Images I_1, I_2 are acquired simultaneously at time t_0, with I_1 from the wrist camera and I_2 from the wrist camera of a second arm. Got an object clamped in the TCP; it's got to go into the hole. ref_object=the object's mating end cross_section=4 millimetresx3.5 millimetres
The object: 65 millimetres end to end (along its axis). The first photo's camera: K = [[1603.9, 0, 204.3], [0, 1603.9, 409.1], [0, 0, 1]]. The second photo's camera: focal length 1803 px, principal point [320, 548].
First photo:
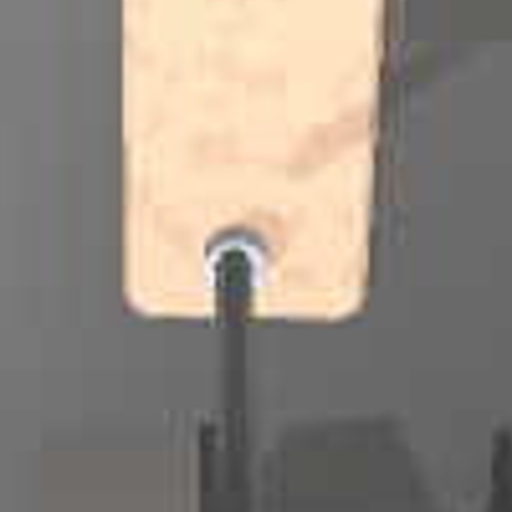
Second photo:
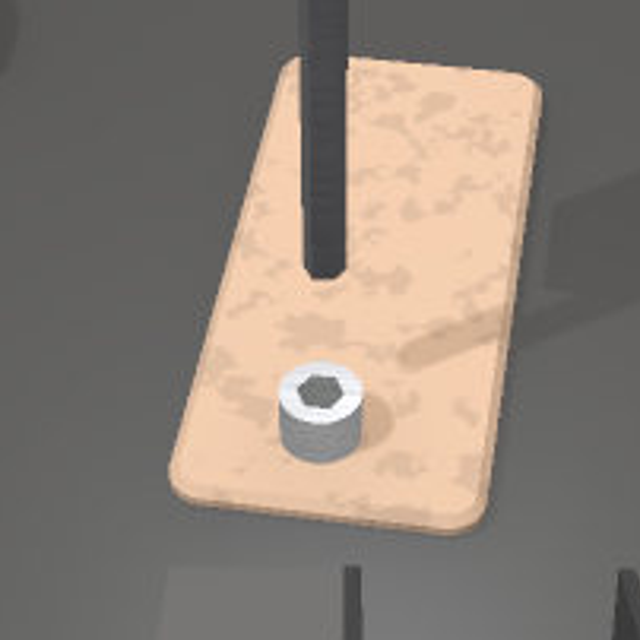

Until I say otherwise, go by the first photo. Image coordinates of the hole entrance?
[236, 272]
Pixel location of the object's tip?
[233, 260]
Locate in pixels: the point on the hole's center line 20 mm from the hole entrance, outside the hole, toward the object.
[237, 340]
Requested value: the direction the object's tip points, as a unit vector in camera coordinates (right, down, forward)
[0.01, -0.46, 0.89]
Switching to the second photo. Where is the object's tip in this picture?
[324, 269]
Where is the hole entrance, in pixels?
[320, 391]
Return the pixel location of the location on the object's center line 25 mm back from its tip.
[323, 41]
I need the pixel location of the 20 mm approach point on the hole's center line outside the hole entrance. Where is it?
[319, 231]
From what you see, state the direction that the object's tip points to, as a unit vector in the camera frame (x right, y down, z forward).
[0.01, 0.62, 0.78]
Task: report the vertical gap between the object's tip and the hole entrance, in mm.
10.4 mm
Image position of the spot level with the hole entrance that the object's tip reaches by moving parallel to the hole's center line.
[324, 348]
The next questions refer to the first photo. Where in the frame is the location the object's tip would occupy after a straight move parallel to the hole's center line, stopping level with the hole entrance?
[232, 228]
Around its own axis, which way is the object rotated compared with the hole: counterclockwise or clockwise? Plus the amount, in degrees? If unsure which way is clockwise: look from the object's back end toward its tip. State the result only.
Counterclockwise, 3.5 deg
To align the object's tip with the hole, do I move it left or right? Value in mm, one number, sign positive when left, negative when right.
-0.3
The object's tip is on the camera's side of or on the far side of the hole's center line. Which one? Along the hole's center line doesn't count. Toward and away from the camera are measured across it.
Camera's side
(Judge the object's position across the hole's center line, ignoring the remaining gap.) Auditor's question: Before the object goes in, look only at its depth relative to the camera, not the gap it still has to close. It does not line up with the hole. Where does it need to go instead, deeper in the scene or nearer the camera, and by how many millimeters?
Deeper in the scene, 5.7 mm
